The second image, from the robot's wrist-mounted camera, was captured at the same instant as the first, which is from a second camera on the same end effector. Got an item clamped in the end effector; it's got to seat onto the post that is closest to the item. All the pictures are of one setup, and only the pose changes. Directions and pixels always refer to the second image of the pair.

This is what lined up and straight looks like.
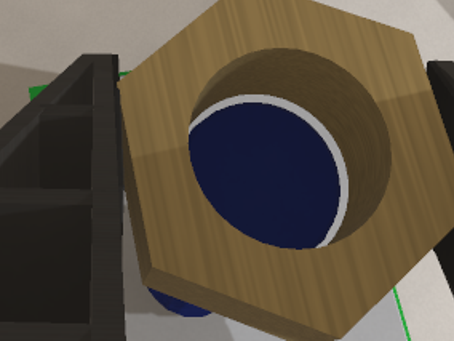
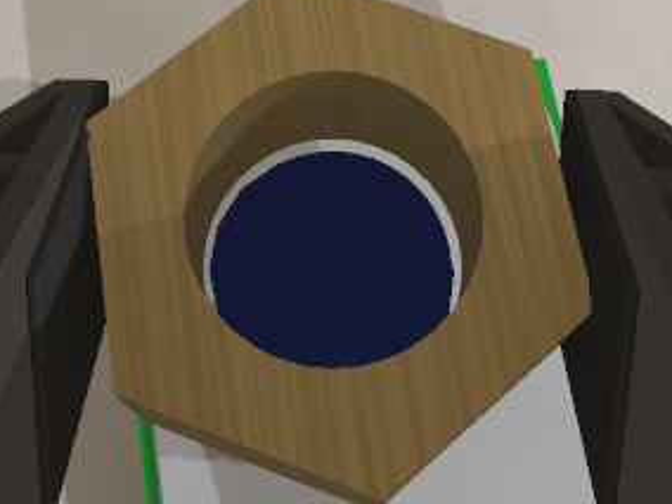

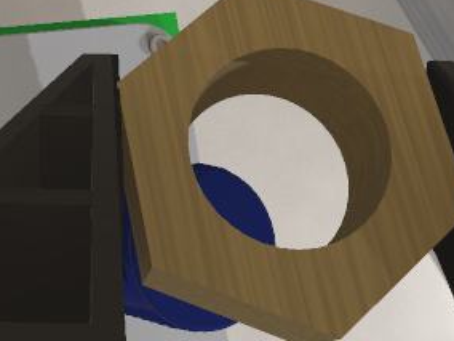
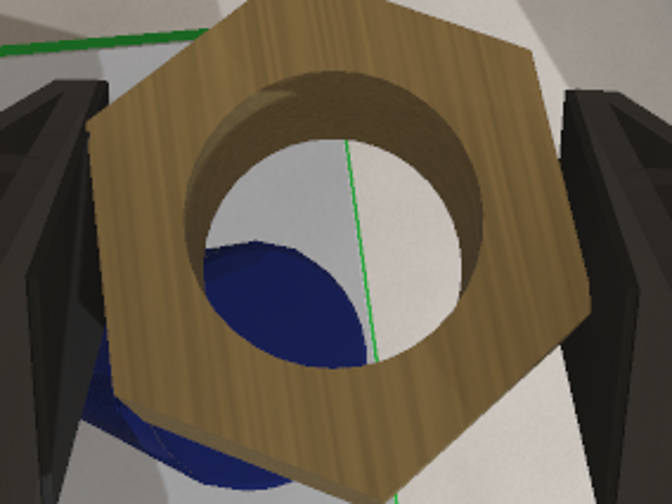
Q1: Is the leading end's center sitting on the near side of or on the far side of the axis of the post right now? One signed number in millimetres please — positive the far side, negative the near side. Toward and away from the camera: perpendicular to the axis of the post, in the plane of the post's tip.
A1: 4.2

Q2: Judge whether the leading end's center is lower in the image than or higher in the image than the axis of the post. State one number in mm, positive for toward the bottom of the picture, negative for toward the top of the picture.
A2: -7.8

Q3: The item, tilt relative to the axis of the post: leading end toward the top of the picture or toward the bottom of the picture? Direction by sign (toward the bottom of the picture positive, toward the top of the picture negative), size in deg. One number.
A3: 10

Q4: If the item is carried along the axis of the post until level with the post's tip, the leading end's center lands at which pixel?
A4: [309, 266]

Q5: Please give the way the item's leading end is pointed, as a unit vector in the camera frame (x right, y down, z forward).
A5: [0.00, 0.42, 0.91]

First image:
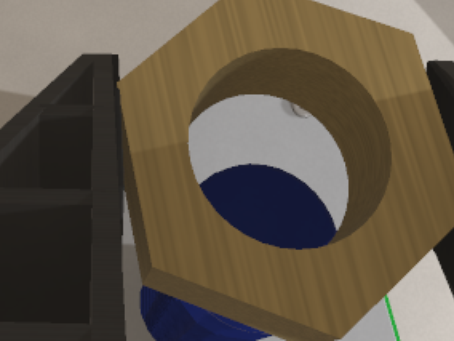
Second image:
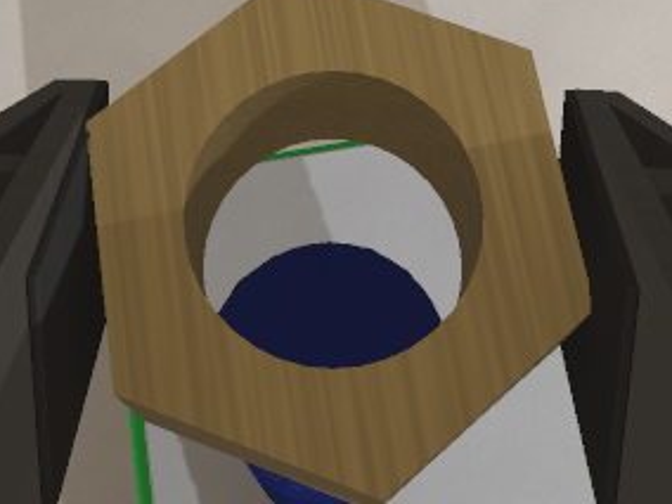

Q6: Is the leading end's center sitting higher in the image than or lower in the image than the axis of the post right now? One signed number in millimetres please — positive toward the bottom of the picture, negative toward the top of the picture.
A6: -7.0

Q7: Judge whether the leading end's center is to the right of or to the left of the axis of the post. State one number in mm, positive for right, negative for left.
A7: 0.2

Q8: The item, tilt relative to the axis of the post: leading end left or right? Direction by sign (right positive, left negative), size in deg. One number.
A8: 0

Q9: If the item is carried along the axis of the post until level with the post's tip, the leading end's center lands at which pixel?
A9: [332, 272]

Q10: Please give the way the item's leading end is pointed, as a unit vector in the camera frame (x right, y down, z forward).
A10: [0.00, 0.42, 0.91]

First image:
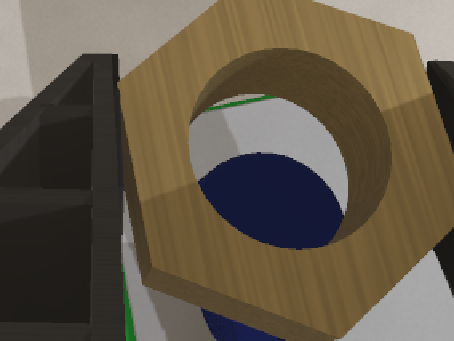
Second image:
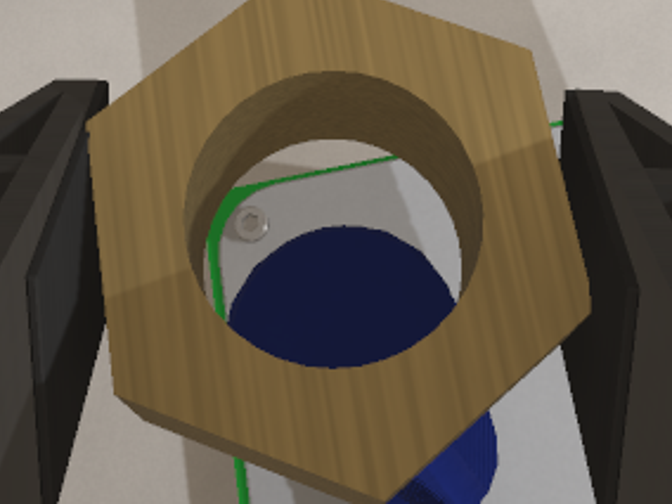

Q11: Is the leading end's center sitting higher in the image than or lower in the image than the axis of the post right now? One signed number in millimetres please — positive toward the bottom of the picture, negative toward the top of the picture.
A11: -5.3

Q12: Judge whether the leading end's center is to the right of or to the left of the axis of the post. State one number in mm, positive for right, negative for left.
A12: -0.1

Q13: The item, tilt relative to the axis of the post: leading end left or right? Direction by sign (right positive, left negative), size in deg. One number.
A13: -8

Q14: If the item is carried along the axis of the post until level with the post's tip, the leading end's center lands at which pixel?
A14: [339, 276]

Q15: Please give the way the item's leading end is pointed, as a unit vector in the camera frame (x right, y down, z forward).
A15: [0.00, 0.42, 0.91]

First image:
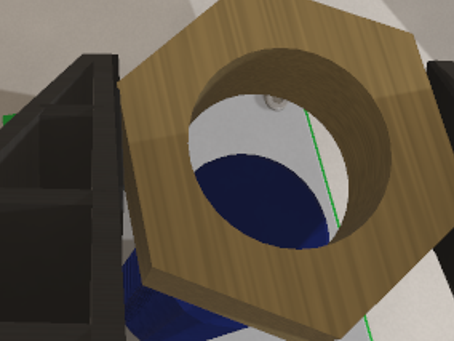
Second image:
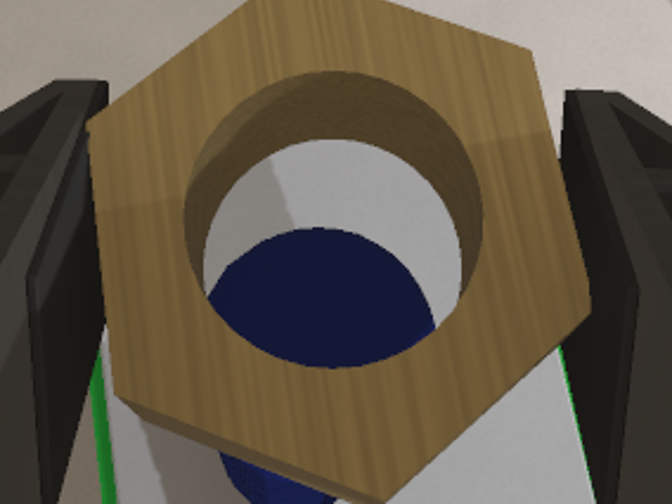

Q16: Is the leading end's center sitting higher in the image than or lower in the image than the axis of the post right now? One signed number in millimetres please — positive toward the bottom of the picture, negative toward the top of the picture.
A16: -5.7

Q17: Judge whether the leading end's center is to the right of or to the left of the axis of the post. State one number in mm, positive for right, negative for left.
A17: 0.9

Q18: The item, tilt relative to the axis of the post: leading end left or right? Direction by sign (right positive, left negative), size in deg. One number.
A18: 3

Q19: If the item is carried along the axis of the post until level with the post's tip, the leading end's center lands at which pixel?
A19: [330, 273]

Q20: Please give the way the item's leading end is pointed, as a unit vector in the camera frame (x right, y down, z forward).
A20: [0.00, 0.42, 0.91]

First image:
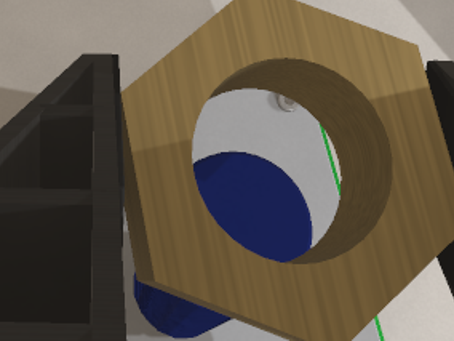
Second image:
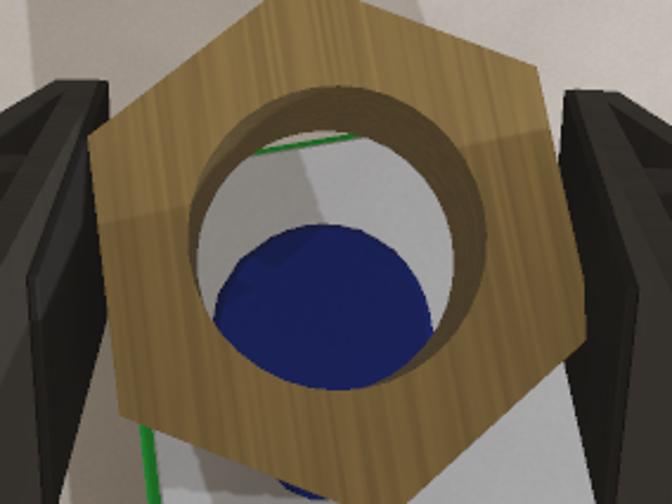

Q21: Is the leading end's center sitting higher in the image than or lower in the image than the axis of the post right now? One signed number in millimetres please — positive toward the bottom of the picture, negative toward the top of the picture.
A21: -3.6

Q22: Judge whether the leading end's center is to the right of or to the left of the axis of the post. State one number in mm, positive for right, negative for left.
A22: 0.2

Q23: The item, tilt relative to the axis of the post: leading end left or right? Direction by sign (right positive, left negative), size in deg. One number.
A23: -3

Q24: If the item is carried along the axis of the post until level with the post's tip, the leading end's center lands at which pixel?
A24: [325, 289]

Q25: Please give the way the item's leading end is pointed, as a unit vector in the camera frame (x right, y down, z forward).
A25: [-0.05, 0.32, 0.94]
